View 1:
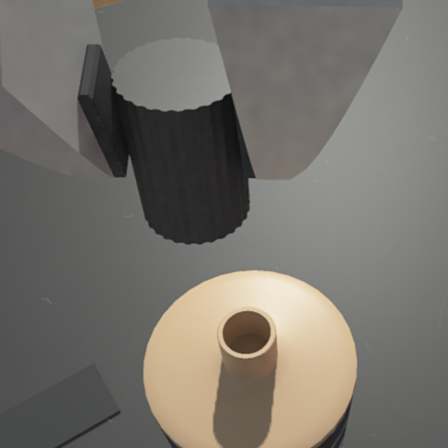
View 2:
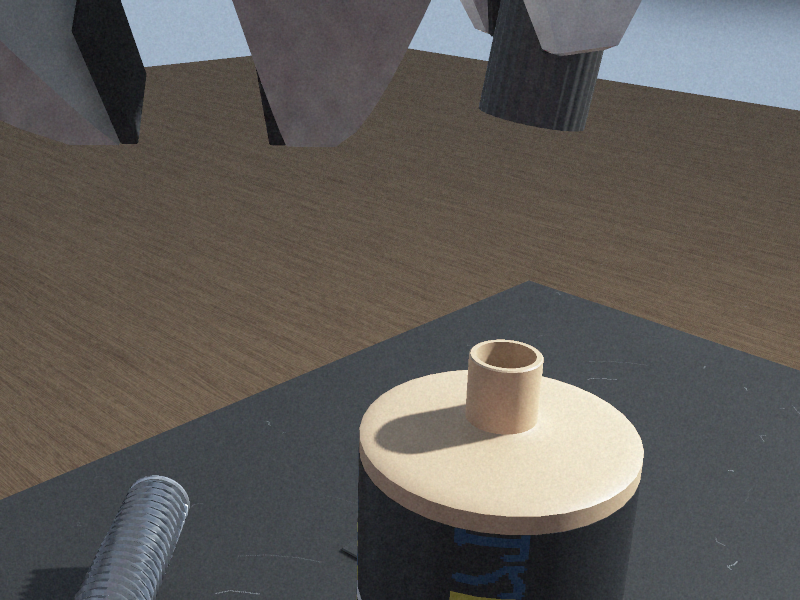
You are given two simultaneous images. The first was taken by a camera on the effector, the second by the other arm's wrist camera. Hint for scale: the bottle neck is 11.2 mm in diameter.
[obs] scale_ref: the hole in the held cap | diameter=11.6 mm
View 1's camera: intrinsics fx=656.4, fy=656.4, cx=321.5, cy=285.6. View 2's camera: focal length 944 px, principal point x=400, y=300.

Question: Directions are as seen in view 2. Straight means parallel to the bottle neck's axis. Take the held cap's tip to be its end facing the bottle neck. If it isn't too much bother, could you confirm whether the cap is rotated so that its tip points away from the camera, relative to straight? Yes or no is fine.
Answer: No
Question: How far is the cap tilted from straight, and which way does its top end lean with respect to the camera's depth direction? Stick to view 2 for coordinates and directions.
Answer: 4 degrees, top end away from the camera
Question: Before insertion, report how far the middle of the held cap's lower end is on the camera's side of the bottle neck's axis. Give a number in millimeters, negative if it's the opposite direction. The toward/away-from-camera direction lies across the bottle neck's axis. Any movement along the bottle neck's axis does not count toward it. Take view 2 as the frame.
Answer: -6.0
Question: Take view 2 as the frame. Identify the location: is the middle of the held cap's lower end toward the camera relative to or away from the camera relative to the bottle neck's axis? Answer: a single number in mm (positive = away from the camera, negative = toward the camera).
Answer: +6.0
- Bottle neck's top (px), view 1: x=246, y=332
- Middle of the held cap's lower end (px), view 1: x=197, y=206
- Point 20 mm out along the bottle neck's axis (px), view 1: x=238, y=277
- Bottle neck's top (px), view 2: x=506, y=354
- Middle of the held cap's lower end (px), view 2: x=531, y=118
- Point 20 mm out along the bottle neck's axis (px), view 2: x=516, y=228
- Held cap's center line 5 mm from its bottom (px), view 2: x=539, y=83
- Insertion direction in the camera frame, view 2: [-0.03, 0.92, 0.38]
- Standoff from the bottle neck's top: 34.6 mm
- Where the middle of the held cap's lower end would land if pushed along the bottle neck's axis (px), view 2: x=513, y=338
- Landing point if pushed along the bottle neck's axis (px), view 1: x=221, y=316
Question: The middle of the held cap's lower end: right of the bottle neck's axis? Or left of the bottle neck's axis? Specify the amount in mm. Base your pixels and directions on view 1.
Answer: Left, 4.2 mm
